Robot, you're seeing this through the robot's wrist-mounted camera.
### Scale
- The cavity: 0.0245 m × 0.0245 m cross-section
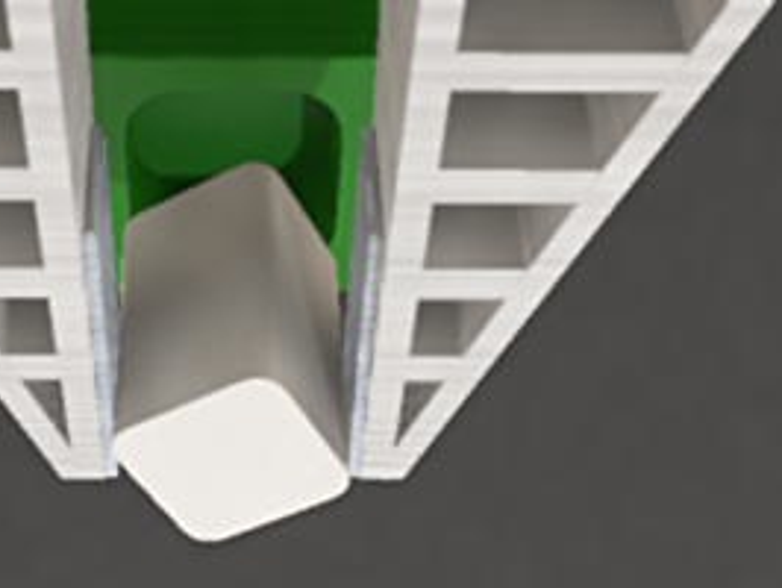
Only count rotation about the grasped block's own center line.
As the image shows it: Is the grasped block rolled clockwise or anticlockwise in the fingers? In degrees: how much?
anticlockwise, 30.2°
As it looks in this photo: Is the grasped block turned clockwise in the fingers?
no
